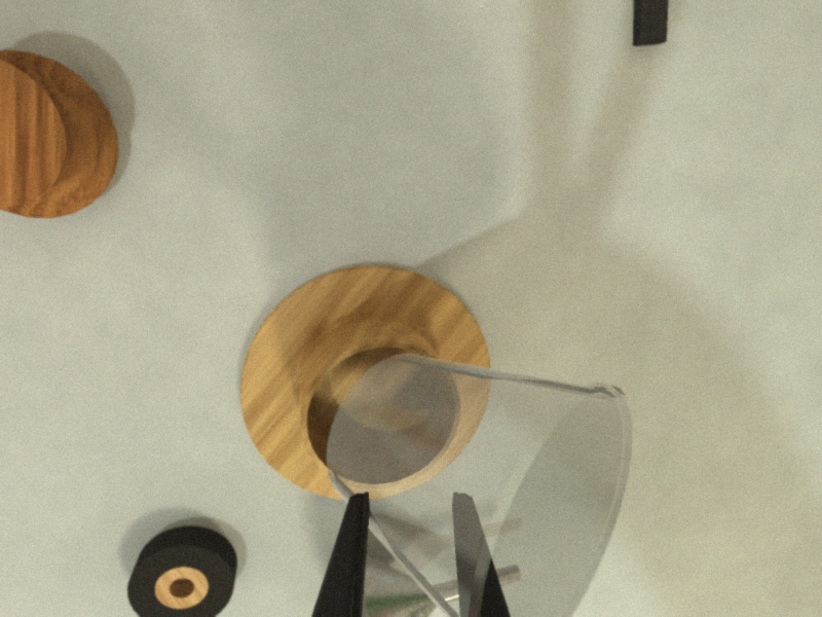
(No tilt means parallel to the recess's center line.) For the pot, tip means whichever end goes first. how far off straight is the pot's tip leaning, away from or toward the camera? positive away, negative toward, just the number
-12°
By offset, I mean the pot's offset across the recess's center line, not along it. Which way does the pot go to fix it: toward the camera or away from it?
Away from the camera, 3.0 mm.
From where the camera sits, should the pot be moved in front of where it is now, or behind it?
behind
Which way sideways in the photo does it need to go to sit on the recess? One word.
left
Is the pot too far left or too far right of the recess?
right
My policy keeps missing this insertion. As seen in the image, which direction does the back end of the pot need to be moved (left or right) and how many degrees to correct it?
Left, 31 degrees
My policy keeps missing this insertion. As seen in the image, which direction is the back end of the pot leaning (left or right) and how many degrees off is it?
Right, 31 degrees
